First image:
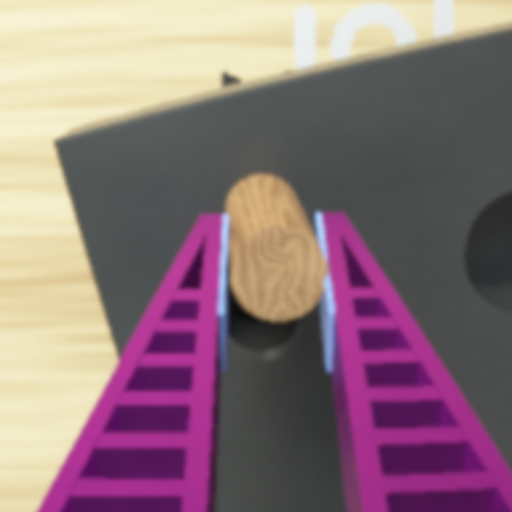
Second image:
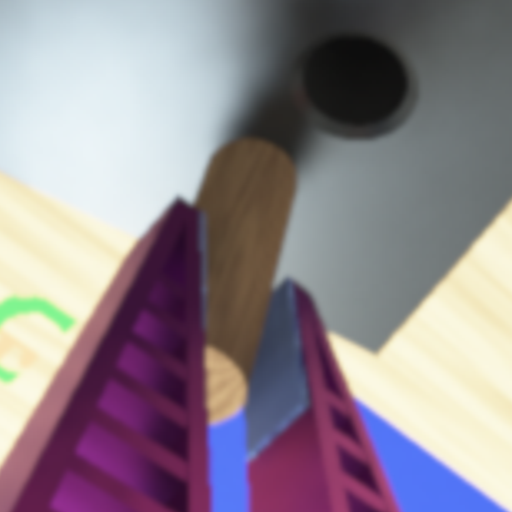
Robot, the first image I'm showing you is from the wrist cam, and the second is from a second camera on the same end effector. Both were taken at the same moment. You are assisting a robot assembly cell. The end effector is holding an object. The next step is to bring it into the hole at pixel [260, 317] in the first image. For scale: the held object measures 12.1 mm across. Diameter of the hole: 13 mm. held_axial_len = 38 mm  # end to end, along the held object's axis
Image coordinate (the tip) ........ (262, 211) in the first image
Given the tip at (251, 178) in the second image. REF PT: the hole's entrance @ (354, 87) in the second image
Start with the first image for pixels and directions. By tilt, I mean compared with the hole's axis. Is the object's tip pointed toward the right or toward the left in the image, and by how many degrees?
Toward the left, 2°
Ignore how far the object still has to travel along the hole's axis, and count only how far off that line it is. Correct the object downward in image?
Yes
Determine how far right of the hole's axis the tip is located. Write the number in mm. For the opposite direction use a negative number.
0.2
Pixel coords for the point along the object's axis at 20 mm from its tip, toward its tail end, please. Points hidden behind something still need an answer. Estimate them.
(270, 240)
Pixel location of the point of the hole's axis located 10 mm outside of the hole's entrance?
(262, 337)
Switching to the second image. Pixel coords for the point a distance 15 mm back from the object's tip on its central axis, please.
(229, 250)
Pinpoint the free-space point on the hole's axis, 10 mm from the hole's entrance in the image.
(347, 132)
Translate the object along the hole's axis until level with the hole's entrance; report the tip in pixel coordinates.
(253, 171)
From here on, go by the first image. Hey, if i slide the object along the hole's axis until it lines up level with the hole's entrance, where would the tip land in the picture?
(261, 209)
